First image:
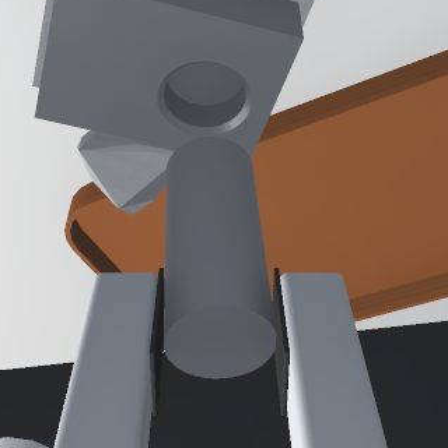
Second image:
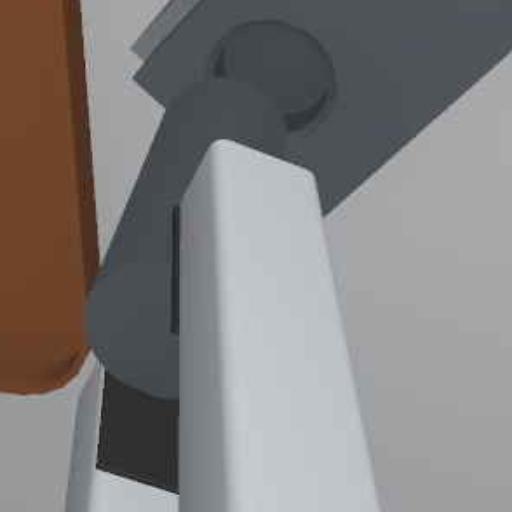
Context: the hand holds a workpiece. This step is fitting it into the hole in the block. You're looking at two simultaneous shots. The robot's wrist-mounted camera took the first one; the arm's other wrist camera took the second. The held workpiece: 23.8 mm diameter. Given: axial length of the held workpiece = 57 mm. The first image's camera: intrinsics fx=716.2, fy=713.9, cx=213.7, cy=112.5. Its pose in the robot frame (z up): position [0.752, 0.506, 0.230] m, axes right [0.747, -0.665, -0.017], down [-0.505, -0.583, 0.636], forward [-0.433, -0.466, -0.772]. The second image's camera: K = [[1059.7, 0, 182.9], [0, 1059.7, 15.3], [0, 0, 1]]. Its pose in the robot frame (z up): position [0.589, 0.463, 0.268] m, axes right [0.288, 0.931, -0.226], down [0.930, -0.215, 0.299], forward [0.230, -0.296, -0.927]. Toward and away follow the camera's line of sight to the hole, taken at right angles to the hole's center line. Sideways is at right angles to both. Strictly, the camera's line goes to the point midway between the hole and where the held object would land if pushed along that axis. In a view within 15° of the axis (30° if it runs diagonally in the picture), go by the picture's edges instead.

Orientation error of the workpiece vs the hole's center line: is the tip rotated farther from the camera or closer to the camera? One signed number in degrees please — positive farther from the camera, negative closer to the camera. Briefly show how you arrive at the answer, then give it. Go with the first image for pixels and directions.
If it were straight, the workpiece would be seen about 44° from end-on
It's seen about 40° from end-on
Its back end leans 44 - 40 = 4° closer to the camera, so its tip points farther from the camera
So: 4
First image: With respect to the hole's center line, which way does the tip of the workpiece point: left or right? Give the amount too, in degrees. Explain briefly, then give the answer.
Tip at (209, 171)
50 mm back along its center line: (218, 318)
If it were straight, that would be at (204, 330)
The difference has a component of 13.5 px right
At about 4.58 px/mm, that's 13.5 / 4.58 = 2.9 mm
Its back end leans asin(2.9 / 50) = 3° that way, so its tip points left
So: left, 3°
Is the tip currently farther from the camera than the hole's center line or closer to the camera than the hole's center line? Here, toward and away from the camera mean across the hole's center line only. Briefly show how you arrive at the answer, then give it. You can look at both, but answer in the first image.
The first image: tip at (209, 171), hole at (204, 100)
The second image: tip at (224, 134), hole at (269, 84)
Let g be the gap along the axis, d the offset away from the first image's camera, and s the offset to the right in the first image
s ≈ 2.2 mm
In the first image it looks 19.6 mm out along the axis: 0.62 g + 0.78 d - 0.01 s = 19.6
In the second image it looks -4.2 mm across the axis (right is positive): -0.99 d - 0.12 s = -4.2
Solving: g = 26.6 mm, d = 4.0 mm
So: farther
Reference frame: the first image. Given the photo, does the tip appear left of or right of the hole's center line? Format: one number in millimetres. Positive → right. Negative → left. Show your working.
Tip at (209, 171), hole at (204, 100)
Gap along the axis ≈ 26.6 mm
Pushed straight in, it lands at (211, 110)
Its miss has a component of 7.4 px right
Scale that way ≈ 3.33 px/mm
Offset = 7.4 / 3.33 = 2.2 mm
So: 2.2
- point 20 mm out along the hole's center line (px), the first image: (202, 144)
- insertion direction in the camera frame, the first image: [0.02, -0.64, 0.77]
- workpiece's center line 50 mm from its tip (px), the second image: (174, 302)
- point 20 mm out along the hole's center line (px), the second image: (253, 121)
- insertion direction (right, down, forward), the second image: [0.23, -0.30, 0.93]
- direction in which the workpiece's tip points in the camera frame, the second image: [0.18, -0.39, 0.91]
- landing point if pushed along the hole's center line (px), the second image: (248, 83)
